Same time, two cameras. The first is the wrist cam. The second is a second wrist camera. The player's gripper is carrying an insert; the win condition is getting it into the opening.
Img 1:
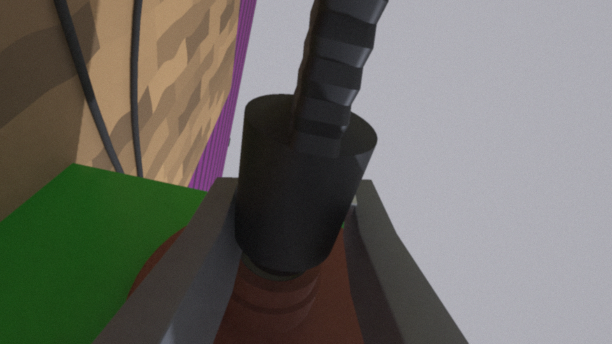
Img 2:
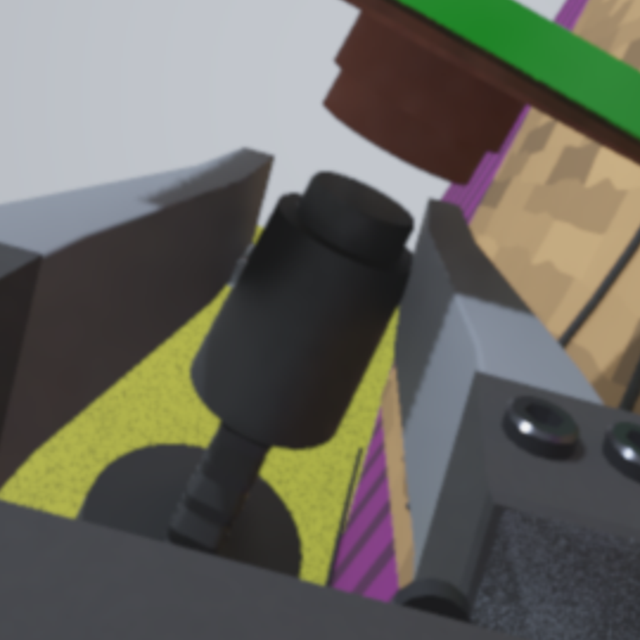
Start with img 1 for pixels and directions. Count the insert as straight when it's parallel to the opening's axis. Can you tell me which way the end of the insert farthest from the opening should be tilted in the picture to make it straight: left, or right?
Right

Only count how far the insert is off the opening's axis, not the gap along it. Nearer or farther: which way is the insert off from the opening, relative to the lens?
Nearer

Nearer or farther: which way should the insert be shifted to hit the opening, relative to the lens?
Farther
